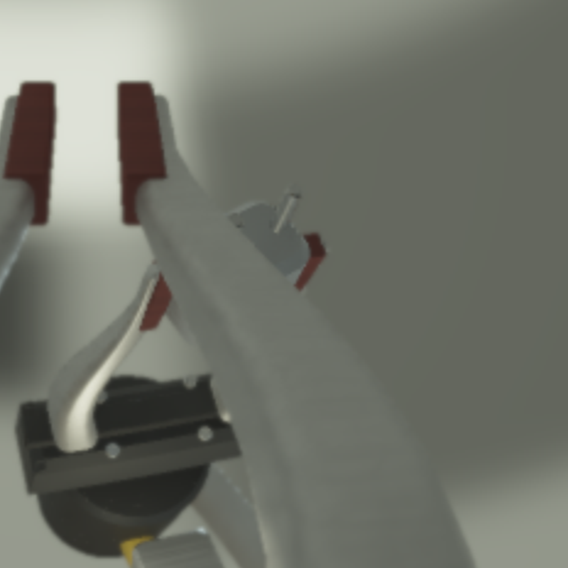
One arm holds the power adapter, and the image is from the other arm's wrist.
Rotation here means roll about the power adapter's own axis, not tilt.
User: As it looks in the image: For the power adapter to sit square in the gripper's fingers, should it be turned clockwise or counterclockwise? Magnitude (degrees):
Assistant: 19° clockwise
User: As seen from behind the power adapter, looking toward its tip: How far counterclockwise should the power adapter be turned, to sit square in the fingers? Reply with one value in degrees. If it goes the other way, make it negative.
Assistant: 19
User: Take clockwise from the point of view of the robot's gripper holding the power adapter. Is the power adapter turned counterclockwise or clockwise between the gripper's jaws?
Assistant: Clockwise
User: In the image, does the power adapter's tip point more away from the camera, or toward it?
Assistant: Toward
